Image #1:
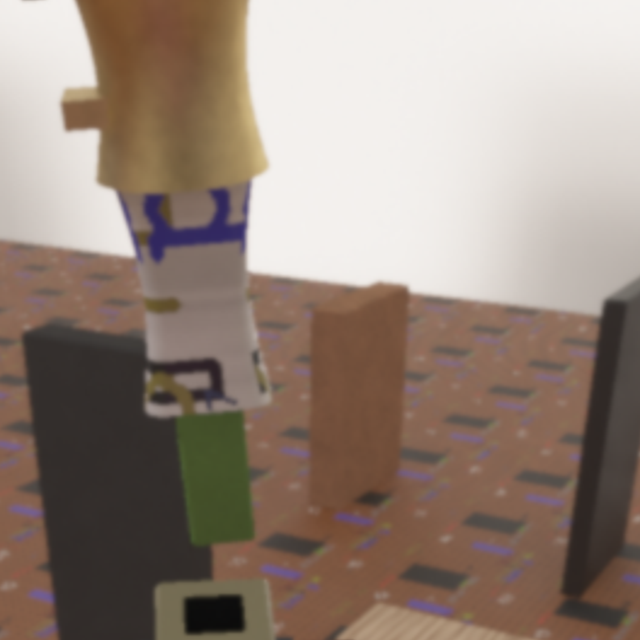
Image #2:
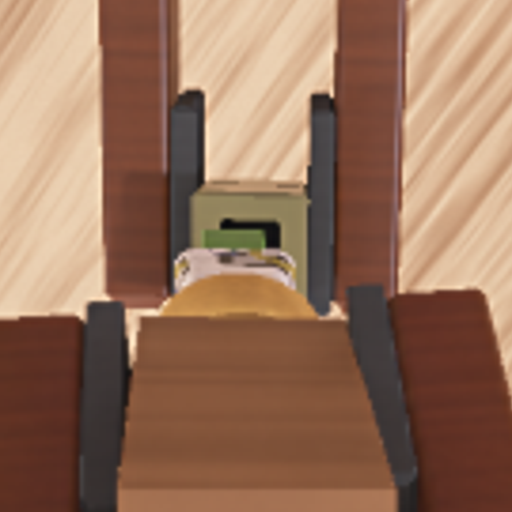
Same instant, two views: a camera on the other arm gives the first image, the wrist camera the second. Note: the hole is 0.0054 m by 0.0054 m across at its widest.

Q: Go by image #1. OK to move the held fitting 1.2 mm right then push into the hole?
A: No. That move goes the wrong way. Tilt the held fitting's back end 3° right and 7° closer to the camera, pivoting on its tip. Shift the held fitting 1.2 mm left. Then slide it straight in.
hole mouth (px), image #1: [214, 614]
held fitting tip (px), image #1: [223, 528]
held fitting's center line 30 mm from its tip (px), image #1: [177, 121]
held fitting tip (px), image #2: [232, 258]
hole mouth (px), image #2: [249, 250]
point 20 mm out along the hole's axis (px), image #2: [242, 272]
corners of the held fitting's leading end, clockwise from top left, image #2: [202, 228], [263, 229], [263, 289], [201, 288]
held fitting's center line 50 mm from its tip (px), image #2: [246, 436]
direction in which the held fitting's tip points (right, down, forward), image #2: [-0.11, -0.36, 0.93]
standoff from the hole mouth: 8.9 mm
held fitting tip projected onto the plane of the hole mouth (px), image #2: [236, 249]
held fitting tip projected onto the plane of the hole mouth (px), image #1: [227, 613]

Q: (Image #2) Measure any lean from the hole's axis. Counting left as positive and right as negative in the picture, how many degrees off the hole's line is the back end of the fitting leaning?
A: -3°
